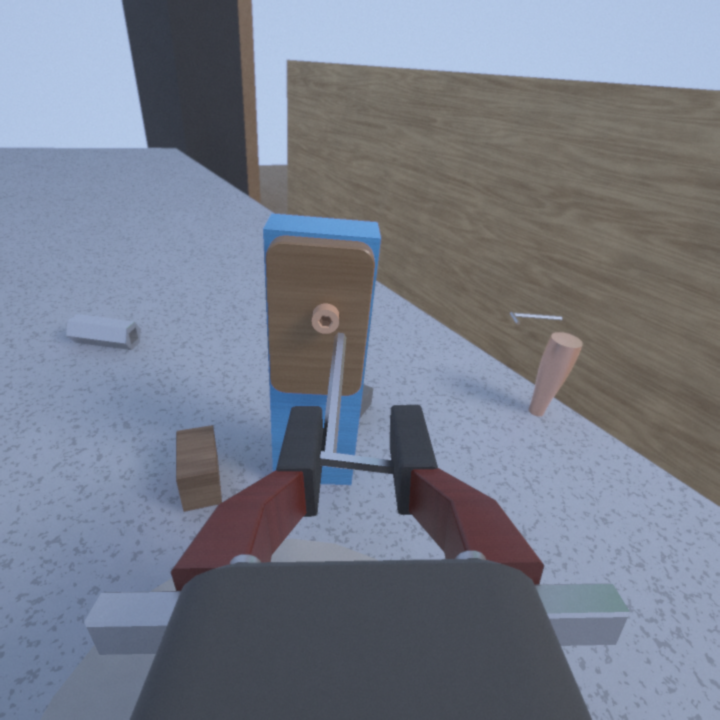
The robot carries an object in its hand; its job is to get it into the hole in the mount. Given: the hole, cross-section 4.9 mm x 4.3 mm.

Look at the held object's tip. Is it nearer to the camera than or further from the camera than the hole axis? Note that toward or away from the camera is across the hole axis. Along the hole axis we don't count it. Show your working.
Tip at (340, 336), hole at (325, 321)
Gap along the axis ≈ 11.9 mm
Pushed straight in, it lands at (340, 320)
Its miss has a component of 2.6 px nearer to the camera
Scale that way ≈ 2.32 px/mm
Offset = 2.6 / 2.32 = 1.1 mm
Final answer: Nearer
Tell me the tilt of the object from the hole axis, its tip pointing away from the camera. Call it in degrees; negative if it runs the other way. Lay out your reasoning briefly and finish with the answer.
If it were straight, the object would be seen about 31° from end-on
It's seen about 40° from end-on
Its rear end leans 40 - 31 = 9° further from the camera, so its tip points nearer to the camera
Final answer: -9
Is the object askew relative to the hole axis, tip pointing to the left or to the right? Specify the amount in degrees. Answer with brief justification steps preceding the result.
Tip at (340, 336)
50 mm back along its center line: (328, 456)
If it were straight, that would be at (338, 437)
The difference has a component of 8.9 px to the left
At about 3.82 px/mm, that's 8.9 / 3.82 = 2.3 mm
Its rear end leans asin(2.3 / 50) = 3° that way, so its tip points to the right
Final answer: 3° right
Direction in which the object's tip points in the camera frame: [0.03, -0.68, 0.73]
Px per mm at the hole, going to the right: 2.6
